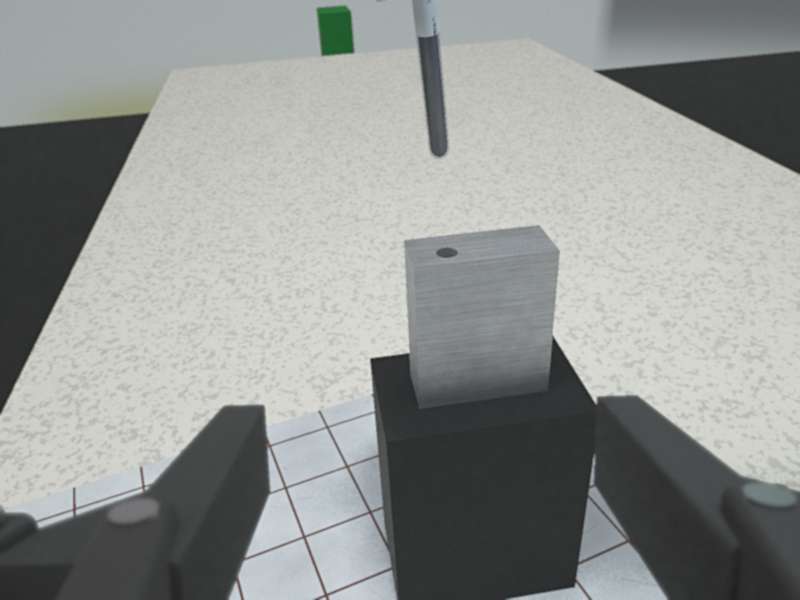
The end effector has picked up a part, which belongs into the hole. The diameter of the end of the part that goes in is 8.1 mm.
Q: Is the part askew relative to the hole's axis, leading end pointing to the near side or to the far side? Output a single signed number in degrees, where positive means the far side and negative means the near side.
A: 10

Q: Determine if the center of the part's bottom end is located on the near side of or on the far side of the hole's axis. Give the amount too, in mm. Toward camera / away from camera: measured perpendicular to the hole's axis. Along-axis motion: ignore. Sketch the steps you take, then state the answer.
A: Leading end at (440, 157), hole at (446, 252)
Gap along the axis ≈ 39.2 mm
Pushed straight in, it lands at (441, 245)
Its miss has a component of 7.1 px to the far side
Scale that way ≈ 1.09 px/mm
Offset = 7.1 / 1.09 = 6.5 mm
Final answer: far side, 6.5 mm

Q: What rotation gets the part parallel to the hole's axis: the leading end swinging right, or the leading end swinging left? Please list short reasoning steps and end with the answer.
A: Leading end at (440, 157)
50 mm back along its center line: (427, 30)
If it were straight, that would be at (437, 22)
The difference has a component of 10.4 px left
At about 2.85 px/mm, that's 10.4 / 2.85 = 3.6 mm
Its upper end leans asin(3.6 / 50) = 4° that way, so its leading end points right
Final answer: left

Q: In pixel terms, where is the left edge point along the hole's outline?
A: (435, 252)

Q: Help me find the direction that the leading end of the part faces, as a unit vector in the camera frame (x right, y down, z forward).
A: [0.13, 0.75, 0.65]
